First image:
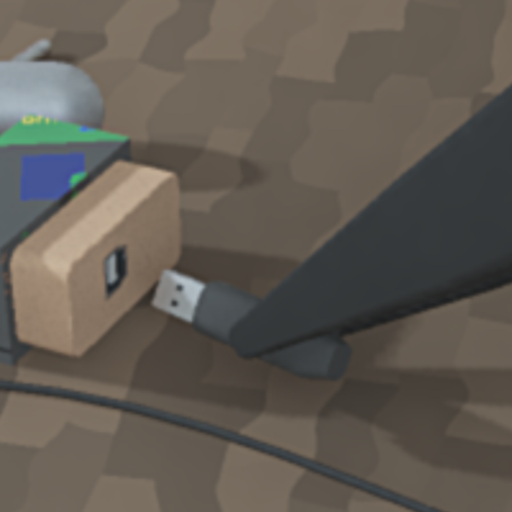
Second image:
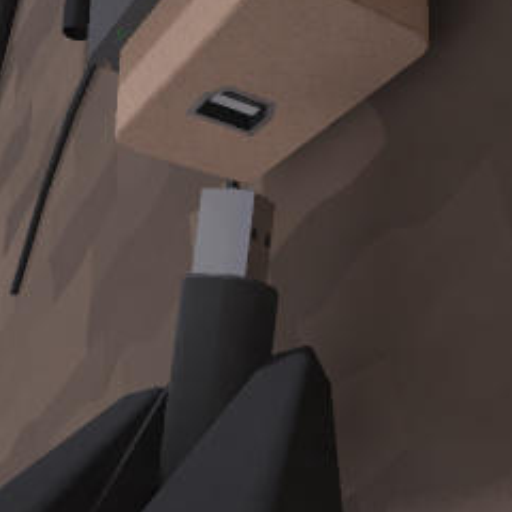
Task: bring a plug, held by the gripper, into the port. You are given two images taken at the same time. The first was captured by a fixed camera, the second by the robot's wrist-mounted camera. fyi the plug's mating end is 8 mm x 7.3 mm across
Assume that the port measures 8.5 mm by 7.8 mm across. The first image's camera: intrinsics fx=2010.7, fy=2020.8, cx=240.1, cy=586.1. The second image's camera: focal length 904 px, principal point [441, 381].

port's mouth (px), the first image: [116, 269]
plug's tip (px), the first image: [166, 288]
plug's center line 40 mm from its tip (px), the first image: [314, 351]
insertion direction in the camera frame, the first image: [-0.89, -0.29, 0.36]
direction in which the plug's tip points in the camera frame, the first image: [-0.78, -0.40, 0.49]
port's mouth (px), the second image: [235, 110]
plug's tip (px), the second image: [241, 196]
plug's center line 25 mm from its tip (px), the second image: [220, 378]
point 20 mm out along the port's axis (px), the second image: [231, 244]
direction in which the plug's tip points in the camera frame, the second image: [0.09, -0.99, 0.09]
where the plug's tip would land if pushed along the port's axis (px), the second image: [243, 113]
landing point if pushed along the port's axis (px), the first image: [116, 274]
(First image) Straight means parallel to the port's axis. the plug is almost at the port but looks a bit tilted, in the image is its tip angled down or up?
its tip is angled up.
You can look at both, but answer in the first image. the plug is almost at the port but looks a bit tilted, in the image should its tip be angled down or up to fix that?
its tip should be angled down.
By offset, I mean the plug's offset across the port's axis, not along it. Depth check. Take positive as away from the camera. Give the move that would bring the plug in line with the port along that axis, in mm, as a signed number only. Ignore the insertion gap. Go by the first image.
-1
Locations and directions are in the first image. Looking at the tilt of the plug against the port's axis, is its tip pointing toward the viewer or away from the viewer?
away
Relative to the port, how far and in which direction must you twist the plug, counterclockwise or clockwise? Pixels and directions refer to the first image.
Twist it 32° counterclockwise.
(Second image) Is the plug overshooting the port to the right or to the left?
right
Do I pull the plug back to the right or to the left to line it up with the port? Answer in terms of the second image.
left
